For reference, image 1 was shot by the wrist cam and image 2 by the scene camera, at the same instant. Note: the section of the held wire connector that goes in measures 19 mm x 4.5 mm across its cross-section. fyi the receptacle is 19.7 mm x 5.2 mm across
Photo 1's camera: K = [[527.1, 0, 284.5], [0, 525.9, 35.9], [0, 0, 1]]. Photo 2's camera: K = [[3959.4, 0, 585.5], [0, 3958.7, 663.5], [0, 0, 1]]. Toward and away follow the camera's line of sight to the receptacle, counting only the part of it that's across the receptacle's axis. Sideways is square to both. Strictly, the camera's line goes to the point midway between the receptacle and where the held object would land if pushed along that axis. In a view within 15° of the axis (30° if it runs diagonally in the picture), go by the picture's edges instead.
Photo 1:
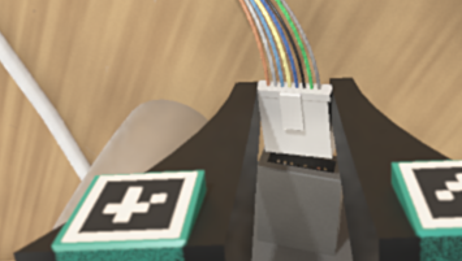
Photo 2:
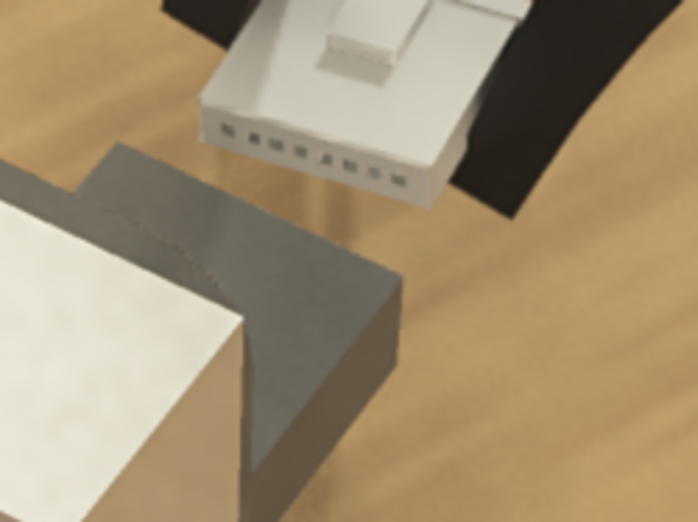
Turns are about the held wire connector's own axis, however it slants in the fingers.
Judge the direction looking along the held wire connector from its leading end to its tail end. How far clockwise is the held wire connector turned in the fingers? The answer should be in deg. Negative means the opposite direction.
-18

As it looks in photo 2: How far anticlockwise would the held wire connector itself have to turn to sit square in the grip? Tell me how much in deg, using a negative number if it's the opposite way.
-18
